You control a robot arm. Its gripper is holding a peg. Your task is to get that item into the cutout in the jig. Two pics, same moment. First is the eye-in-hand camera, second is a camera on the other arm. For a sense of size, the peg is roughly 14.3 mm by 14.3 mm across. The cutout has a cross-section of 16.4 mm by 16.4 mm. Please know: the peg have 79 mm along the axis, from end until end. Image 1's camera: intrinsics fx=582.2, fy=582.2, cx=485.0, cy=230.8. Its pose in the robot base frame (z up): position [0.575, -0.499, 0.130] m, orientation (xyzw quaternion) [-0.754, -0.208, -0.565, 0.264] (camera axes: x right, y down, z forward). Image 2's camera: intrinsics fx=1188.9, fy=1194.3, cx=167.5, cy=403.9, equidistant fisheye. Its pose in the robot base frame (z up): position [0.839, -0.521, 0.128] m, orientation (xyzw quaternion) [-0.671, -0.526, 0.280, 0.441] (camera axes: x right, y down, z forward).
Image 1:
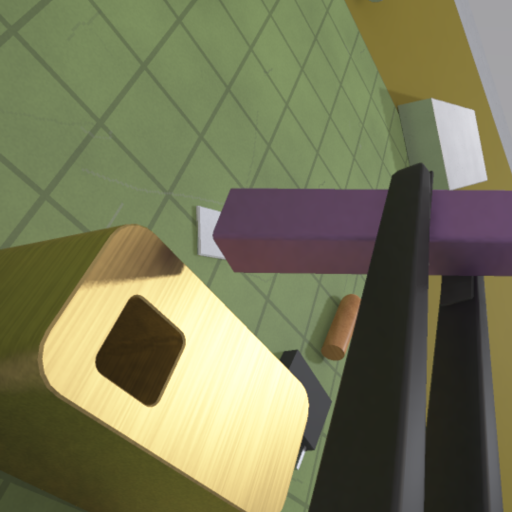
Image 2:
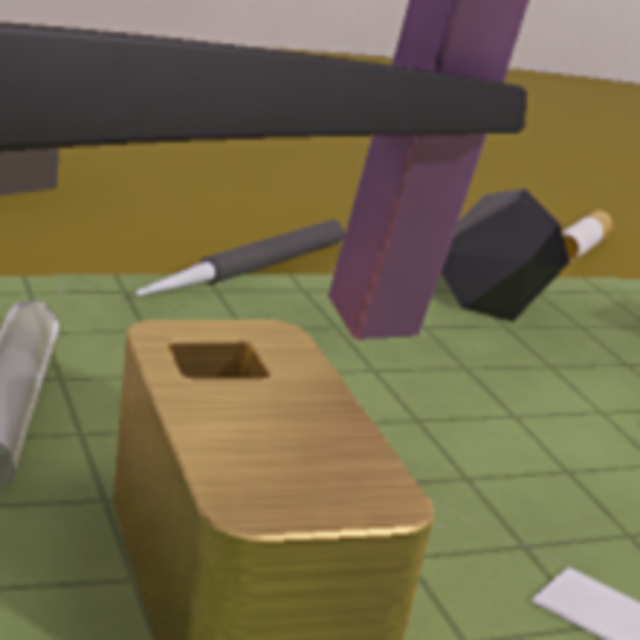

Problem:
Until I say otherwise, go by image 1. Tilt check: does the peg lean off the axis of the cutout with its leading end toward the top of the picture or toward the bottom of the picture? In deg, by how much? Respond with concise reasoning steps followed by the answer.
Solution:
Leading end at x=233, y=230
50 mm back along its center line: x=456, y=233
If it were straight, that would be at x=444, y=190
The difference has a component of 41.1 px toward the bottom of the picture
At about 4.68 px/mm, that's 41.1 / 4.68 = 8.8 mm
Its rear end leans asin(8.8 / 50) = 10° that way, so its leading end points toward the top of the picture
So: 10 degrees up
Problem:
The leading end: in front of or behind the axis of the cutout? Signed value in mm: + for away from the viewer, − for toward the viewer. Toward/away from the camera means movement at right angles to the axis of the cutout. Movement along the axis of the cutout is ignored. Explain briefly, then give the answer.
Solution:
Image 1: leading end at x=233, y=230, cutout at x=144, y=350
Image 2: leading end at x=373, y=313, cutout at x=218, y=358
Let g be the gap along the axis, d the offset away from image 1's camera, and s the offset downward in image 1
s ≈ -21.5 mm
In image 1 it looks 18.7 mm out along the axis: 0.72 g + 0.69 d + 0.08 s = 18.7
In image 2 it looks 11.8 mm out along the axis: 0.91 g - 0.2 d - 0.37 s = 11.8
Solving: g = 8.7 mm, d = 20.5 mm
So: 20.5
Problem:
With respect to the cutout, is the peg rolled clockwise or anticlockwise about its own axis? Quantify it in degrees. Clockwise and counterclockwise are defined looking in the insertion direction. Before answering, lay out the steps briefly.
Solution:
Across its leading end, its midline runs from x=224, y=256 to x=242, y=206
Matched to the cutout, that would run from x=222, y=254 to x=244, y=208
So it's rolled about 6° anticlockwise
So: 6 degrees anticlockwise
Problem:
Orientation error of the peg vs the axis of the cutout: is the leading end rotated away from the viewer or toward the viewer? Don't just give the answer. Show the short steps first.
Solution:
If it were straight, the peg would be seen about 54° from end-on
It's seen about 65° from end-on
Its rear end leans 65 - 54 = 11° away from the viewer, so its leading end points toward the viewer
So: toward
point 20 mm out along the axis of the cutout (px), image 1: x=234, y=337
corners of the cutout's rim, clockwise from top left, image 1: x=135, y=291, x=187, y=338, x=154, y=409, x=92, y=365
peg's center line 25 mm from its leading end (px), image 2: x=408, y=202
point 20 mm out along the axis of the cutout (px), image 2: x=230, y=256
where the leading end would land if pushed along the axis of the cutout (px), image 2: x=366, y=356
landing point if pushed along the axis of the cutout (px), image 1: x=200, y=236
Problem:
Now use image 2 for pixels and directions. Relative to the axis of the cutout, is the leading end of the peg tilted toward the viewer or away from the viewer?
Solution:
away
